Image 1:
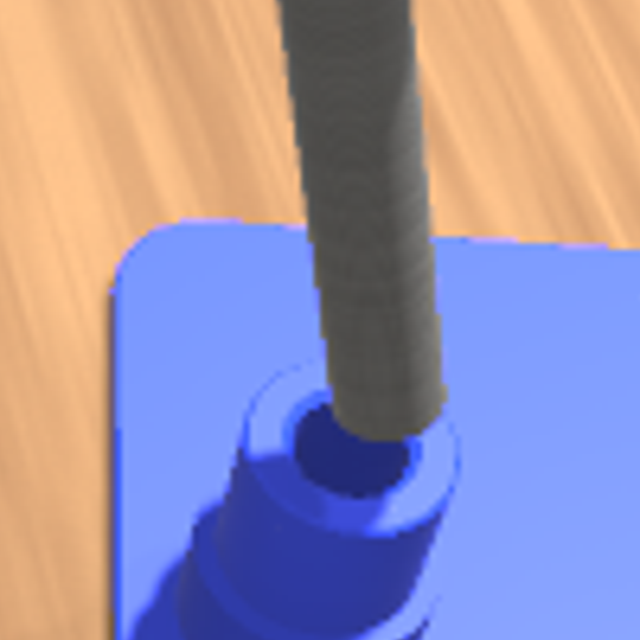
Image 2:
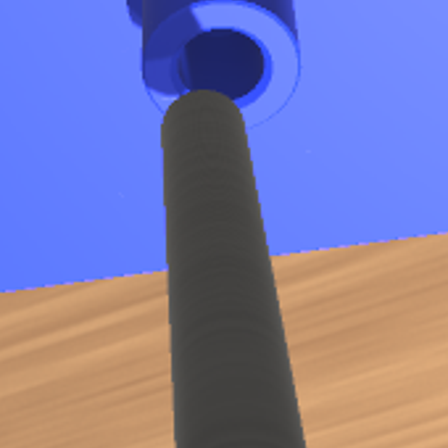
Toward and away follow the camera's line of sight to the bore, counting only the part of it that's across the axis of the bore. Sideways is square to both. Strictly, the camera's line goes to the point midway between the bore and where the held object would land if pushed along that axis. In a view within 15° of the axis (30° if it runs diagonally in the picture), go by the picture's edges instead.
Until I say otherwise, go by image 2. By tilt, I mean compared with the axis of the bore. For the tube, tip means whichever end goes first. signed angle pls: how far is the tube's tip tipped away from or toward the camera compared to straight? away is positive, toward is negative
+14.9°
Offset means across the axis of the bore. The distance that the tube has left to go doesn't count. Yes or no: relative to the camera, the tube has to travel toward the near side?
Yes
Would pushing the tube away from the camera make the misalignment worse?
Yes
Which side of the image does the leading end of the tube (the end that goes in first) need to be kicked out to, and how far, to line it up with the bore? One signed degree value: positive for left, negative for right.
-1.7°
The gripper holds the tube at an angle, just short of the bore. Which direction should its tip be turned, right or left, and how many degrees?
Right, 1.7 degrees
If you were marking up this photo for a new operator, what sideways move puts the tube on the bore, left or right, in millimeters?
Right, 2.4 mm
